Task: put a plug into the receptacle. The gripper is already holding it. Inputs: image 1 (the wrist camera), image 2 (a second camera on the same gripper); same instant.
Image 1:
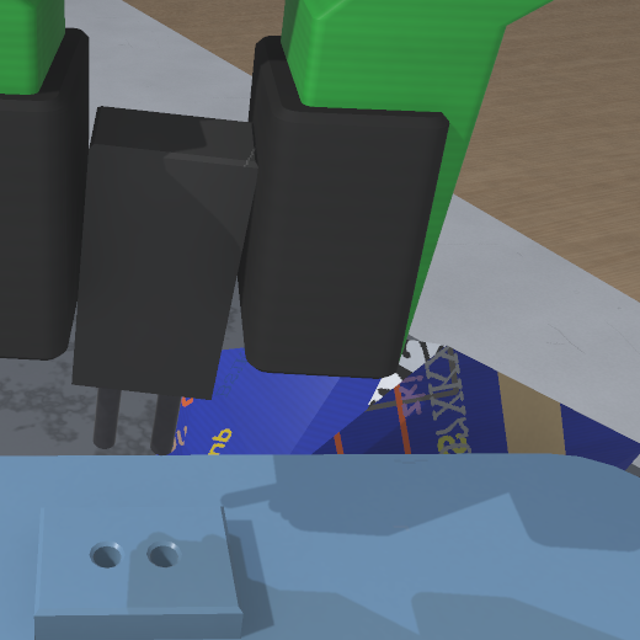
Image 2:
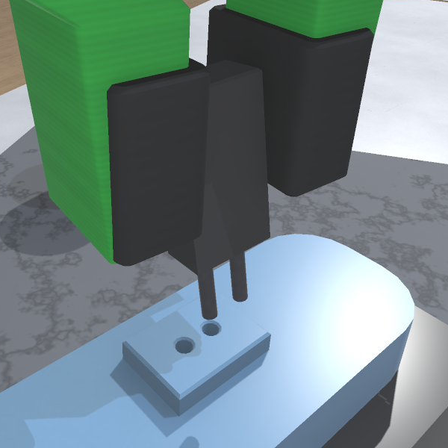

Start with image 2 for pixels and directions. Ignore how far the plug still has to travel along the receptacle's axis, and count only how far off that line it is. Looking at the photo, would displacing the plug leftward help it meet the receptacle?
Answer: Yes
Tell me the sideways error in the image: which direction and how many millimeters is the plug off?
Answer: Right, 3.5 mm
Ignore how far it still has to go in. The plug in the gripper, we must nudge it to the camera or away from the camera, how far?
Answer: Away from the camera, 2.8 mm.
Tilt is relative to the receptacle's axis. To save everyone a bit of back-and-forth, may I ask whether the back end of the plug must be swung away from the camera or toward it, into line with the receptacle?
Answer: Toward
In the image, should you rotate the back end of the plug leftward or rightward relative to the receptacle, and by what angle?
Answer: Rightward, 8°
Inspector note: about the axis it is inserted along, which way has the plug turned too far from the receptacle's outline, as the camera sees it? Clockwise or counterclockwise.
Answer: clockwise
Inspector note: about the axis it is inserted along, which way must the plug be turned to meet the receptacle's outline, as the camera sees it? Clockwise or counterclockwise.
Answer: counterclockwise
